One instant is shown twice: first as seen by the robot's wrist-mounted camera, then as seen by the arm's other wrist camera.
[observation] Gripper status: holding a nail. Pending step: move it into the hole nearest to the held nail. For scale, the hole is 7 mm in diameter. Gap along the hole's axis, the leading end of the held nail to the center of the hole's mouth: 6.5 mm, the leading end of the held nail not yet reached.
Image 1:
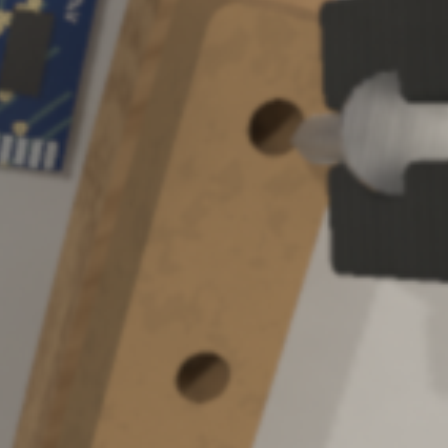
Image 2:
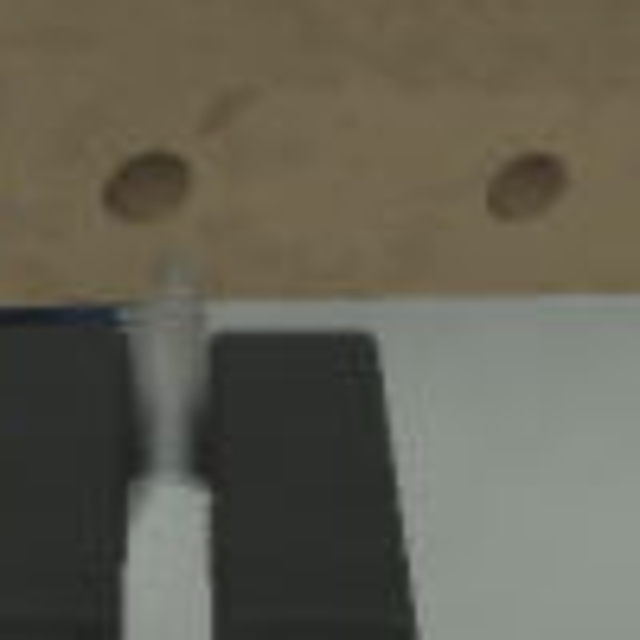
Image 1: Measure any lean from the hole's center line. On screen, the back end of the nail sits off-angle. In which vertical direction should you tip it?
Down
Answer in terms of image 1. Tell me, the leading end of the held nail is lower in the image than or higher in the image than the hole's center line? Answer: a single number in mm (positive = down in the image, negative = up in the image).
0
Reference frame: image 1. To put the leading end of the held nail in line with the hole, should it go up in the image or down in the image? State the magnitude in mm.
0 mm
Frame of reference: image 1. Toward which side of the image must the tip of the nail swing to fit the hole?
Right
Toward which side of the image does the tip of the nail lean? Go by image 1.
Left
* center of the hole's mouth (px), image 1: [276, 127]
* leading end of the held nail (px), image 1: [293, 141]
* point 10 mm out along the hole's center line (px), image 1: [306, 152]
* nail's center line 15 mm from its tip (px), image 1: [345, 137]
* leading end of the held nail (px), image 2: [171, 249]
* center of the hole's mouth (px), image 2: [148, 188]
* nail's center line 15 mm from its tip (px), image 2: [169, 398]
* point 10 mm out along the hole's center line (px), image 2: [188, 278]
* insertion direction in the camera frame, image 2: [-0.30, -0.69, 0.67]
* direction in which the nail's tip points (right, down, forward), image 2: [0.01, -0.71, 0.71]
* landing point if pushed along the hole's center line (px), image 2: [145, 191]
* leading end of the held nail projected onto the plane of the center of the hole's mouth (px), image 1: [274, 125]
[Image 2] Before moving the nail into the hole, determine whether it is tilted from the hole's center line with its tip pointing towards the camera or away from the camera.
away
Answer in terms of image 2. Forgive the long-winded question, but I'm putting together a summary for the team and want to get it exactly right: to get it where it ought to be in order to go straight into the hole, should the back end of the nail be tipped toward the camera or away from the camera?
Away
